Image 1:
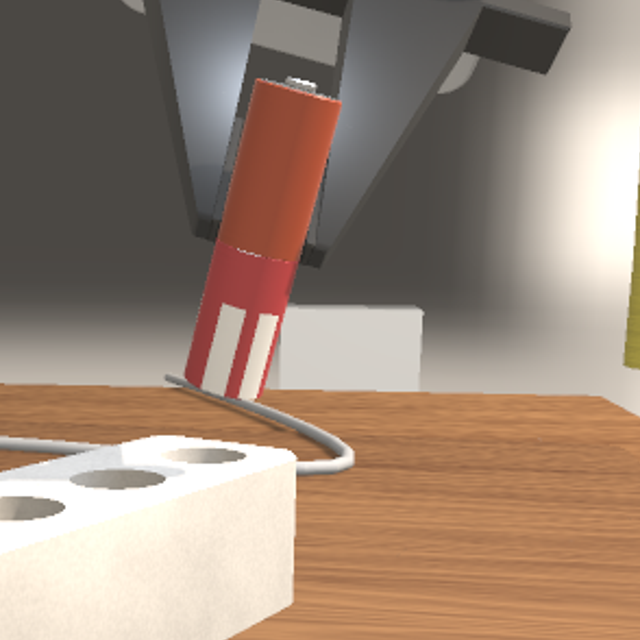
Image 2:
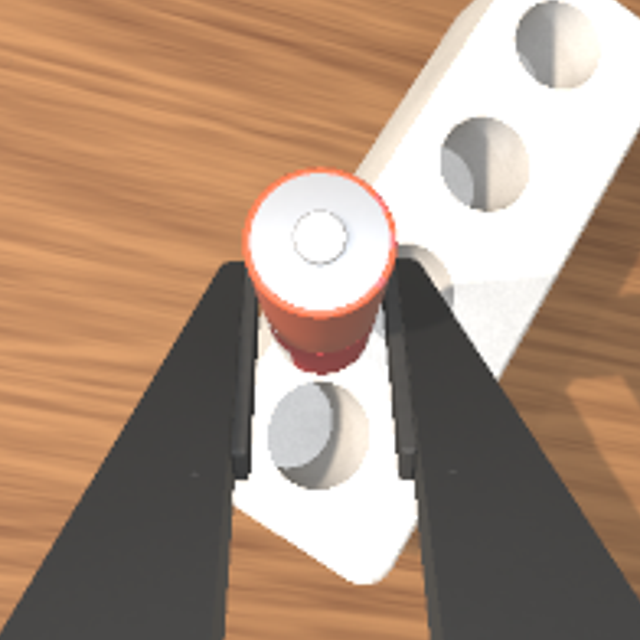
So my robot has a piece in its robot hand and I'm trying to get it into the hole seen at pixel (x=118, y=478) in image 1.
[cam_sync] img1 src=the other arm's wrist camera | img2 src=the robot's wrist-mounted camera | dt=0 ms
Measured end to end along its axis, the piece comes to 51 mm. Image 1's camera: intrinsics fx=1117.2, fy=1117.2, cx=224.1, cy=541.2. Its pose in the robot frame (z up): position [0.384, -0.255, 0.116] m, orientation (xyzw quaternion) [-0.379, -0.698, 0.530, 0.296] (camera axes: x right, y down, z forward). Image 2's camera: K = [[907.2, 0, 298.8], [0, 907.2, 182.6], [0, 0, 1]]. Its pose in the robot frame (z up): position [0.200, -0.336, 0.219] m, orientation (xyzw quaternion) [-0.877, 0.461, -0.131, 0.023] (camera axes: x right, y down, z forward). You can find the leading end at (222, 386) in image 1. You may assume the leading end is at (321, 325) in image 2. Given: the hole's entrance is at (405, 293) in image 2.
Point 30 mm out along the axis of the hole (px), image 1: (115, 303)
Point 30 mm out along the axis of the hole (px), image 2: (478, 283)
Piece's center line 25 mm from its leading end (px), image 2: (320, 291)
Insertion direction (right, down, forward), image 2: [-0.21, 0.16, 0.96]
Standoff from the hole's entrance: 16 mm
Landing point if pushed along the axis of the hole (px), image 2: (298, 326)
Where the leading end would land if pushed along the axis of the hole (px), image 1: (221, 473)
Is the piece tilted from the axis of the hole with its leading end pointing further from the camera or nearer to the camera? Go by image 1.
Further
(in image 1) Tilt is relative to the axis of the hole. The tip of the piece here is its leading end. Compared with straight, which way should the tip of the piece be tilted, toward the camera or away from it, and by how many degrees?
Toward the camera, 9°
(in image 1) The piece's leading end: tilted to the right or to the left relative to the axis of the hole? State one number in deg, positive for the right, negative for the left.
-13
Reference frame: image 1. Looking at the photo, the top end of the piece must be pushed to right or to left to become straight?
left
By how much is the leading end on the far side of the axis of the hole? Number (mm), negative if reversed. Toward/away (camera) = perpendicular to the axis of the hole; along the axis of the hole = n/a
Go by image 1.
5
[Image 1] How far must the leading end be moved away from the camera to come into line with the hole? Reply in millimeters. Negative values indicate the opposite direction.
-5
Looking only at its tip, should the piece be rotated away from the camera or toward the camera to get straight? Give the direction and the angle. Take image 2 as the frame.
Toward the camera, 13°
